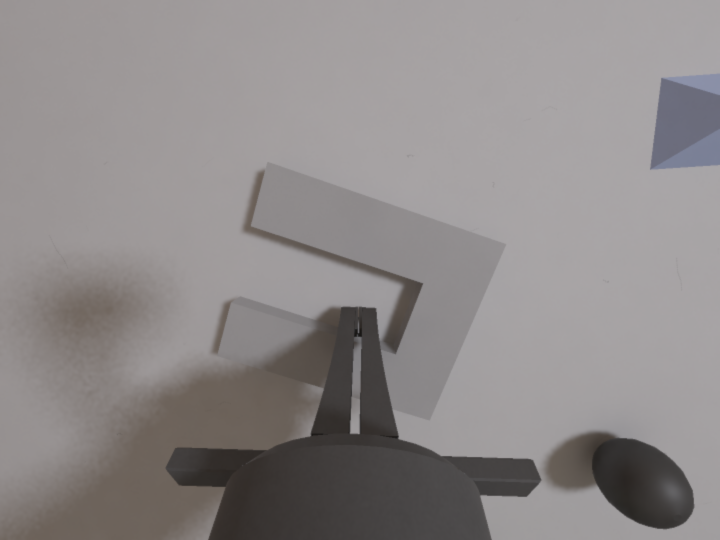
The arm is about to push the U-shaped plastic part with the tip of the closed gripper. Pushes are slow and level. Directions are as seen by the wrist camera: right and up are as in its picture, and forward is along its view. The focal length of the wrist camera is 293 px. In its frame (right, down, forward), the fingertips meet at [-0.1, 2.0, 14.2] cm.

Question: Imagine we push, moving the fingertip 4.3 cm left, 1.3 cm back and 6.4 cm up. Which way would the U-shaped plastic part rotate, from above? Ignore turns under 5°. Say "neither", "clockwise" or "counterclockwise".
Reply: clockwise

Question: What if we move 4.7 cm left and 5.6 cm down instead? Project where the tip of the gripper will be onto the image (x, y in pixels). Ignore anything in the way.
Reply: [261, 425]

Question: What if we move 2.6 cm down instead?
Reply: [358, 364]
